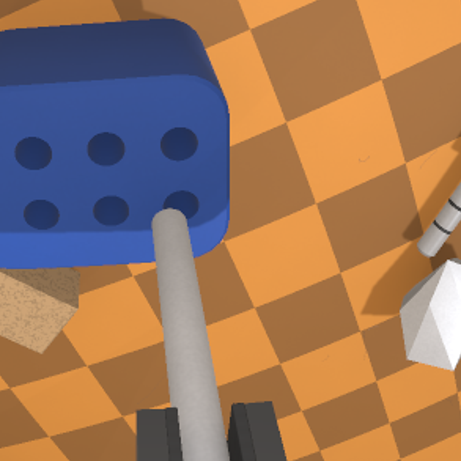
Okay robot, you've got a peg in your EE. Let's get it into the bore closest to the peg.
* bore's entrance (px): (181, 206)
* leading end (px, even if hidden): (168, 220)
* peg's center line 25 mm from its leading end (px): (180, 299)
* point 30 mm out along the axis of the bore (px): (198, 300)
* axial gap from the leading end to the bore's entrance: 2 mm
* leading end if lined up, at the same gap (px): (182, 210)
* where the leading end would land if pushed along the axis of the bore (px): (168, 216)
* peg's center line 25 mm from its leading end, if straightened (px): (180, 299)
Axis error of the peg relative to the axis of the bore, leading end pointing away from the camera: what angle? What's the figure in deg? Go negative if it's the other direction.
0
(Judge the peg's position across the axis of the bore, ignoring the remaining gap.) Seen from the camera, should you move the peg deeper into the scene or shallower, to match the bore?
Shallower
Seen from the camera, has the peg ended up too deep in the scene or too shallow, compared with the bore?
Too deep
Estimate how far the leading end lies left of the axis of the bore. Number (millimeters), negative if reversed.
3
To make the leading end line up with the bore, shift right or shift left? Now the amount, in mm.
3 mm right
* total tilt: 0°
